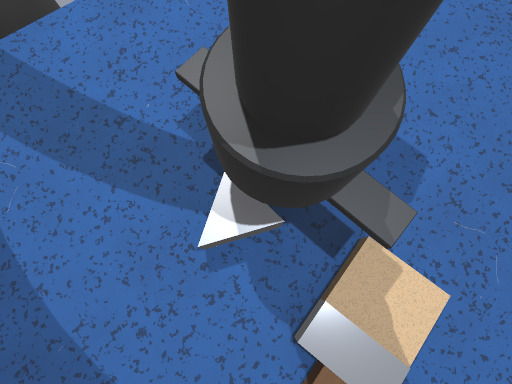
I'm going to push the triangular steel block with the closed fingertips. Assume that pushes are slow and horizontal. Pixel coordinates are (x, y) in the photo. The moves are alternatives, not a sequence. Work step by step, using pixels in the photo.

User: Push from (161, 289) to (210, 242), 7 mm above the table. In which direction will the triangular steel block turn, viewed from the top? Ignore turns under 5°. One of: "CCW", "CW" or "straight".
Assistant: Center of mass: (237, 213)
The line of the push goes through the center of mass.
That leaves almost no lever to turn it.
Answer: straight

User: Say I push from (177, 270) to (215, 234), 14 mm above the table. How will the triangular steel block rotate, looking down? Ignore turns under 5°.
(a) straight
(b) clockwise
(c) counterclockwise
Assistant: Center of mass: (237, 213)
The line of the push goes through the center of mass.
That leaves almost no lever to turn it.
Answer: a

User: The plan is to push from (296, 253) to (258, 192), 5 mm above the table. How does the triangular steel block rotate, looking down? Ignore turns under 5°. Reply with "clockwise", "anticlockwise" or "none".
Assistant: Center of mass: (237, 213)
Looking along the push, its line passes 18 mm right of the center of mass.
Pushing on the right turns it counterclockwise.
Answer: anticlockwise

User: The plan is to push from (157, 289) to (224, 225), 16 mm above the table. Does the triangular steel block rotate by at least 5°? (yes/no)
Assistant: Center of mass: (237, 213)
The line of the push goes through the center of mass.
That leaves almost no lever to turn it.
Answer: no

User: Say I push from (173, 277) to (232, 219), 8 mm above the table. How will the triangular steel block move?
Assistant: Center of mass: (237, 213)
The line of the push goes through the center of mass.
That leaves almost no lever to turn it.
Answer: It slides along with almost no turn.

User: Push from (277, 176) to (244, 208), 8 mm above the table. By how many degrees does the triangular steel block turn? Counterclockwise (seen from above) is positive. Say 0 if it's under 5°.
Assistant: Center of mass: (237, 213)
The line of the push goes through the center of mass.
That leaves almost no lever to turn it.
Answer: 0
